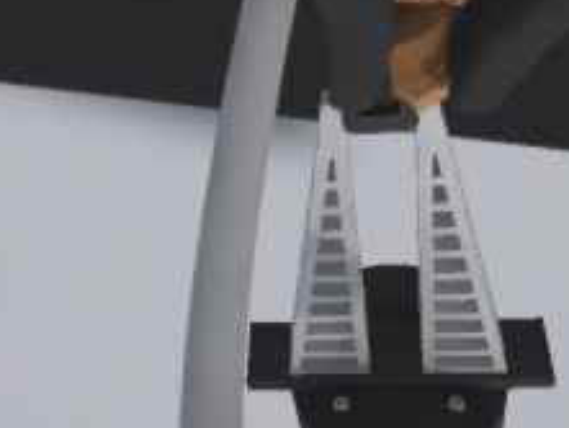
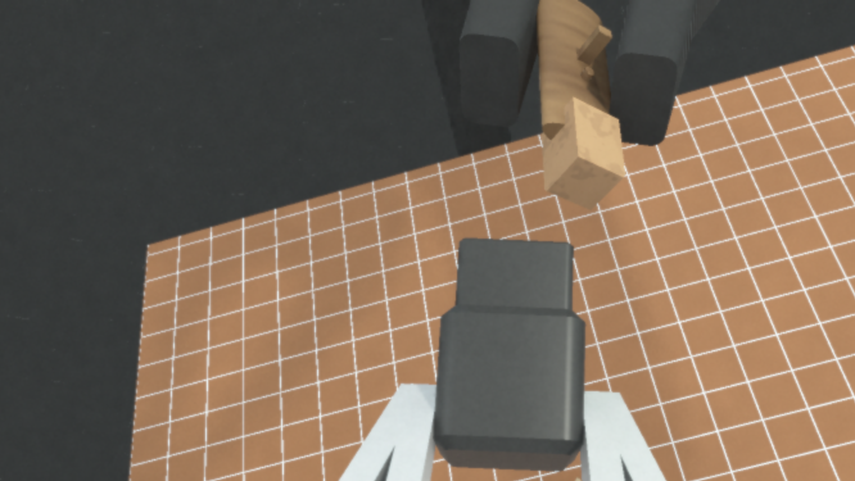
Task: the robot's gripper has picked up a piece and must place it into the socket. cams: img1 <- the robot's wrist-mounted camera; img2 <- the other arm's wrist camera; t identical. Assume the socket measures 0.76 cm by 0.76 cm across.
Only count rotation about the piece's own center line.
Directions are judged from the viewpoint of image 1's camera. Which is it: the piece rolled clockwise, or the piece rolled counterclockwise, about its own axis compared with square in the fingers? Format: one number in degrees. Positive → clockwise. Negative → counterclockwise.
-32.1
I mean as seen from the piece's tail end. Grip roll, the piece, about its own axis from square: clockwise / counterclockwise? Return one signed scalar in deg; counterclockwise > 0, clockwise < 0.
32.1
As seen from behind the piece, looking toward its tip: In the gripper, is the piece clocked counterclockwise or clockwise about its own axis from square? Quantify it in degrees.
32.1 deg counterclockwise
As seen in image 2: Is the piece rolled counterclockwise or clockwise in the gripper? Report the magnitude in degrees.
32.1 deg clockwise
